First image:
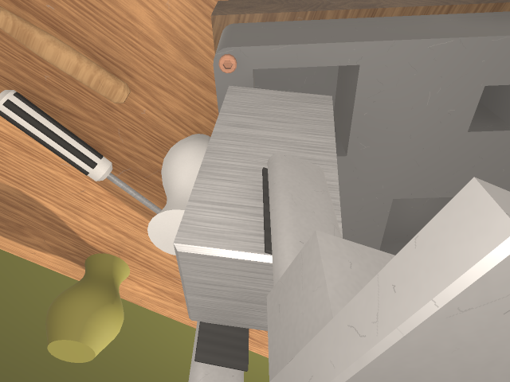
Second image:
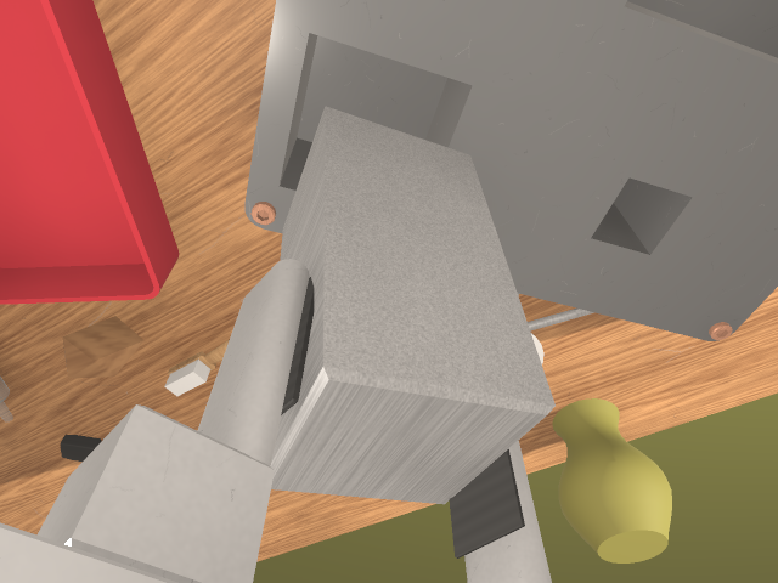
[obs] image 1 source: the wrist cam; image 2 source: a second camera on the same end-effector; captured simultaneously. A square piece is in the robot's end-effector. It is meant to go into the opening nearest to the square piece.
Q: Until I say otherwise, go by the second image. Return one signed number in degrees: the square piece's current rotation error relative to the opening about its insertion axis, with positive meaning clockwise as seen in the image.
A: 5

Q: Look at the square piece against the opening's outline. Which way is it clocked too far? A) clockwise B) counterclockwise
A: A

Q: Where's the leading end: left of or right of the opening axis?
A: Right

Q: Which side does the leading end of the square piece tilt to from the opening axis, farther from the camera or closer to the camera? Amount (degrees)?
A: Closer, 9 degrees

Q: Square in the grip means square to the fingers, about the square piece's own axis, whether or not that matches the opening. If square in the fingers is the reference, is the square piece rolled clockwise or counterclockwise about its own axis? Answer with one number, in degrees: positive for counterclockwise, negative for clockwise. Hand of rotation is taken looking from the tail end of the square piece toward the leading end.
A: 20

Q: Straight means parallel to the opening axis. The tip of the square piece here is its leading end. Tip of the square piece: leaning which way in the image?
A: Left

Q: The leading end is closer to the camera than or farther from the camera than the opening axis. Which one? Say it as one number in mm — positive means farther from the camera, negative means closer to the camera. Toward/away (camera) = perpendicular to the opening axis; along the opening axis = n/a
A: 12.0

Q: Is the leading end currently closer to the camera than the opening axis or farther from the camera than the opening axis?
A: Farther

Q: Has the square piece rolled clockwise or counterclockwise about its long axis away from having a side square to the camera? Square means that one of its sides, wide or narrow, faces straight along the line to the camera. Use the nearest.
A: Clockwise
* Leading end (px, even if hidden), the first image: [275, 131]
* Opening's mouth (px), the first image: [303, 116]
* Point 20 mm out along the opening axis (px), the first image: [309, 140]
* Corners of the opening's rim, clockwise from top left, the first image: [252, 69], [359, 64], [346, 156], [256, 159]
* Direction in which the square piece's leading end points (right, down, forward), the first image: [0.12, -0.70, 0.70]
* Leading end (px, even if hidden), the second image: [372, 190]
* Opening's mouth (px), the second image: [370, 138]
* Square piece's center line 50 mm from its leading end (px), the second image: [387, 343]
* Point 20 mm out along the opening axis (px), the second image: [367, 173]
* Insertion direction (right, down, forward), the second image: [0.00, -0.61, 0.79]
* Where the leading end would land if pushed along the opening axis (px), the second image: [372, 182]
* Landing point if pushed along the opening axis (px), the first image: [275, 126]
